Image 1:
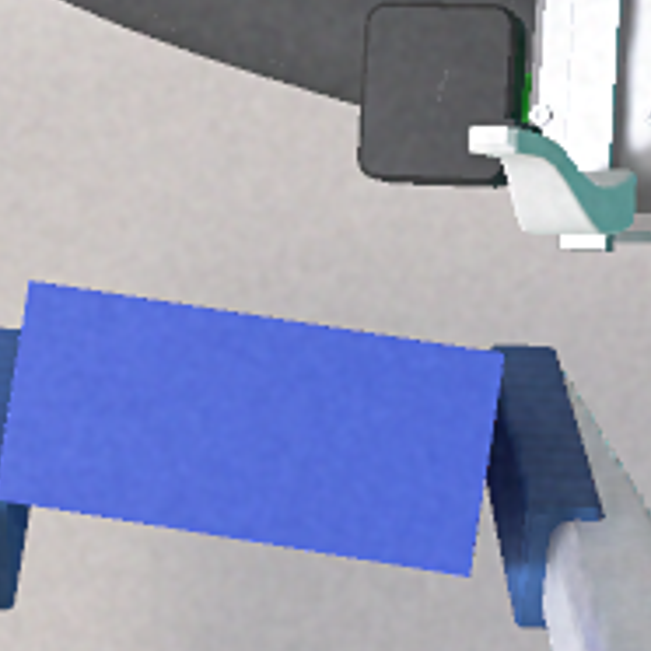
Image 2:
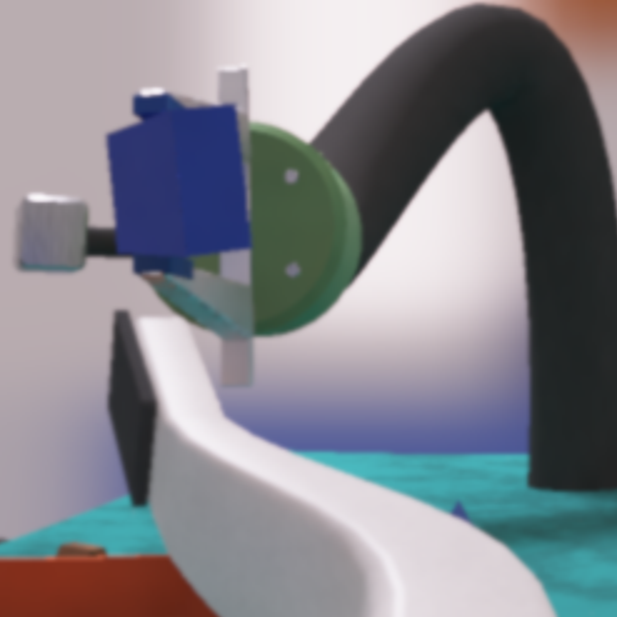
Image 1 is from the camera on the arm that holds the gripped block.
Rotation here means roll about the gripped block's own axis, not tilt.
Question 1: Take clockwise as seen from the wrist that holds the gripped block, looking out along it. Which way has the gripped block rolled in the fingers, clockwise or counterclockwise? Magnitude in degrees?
7° clockwise
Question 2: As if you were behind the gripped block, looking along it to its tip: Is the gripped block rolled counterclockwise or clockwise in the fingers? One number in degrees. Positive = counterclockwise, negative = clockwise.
-7
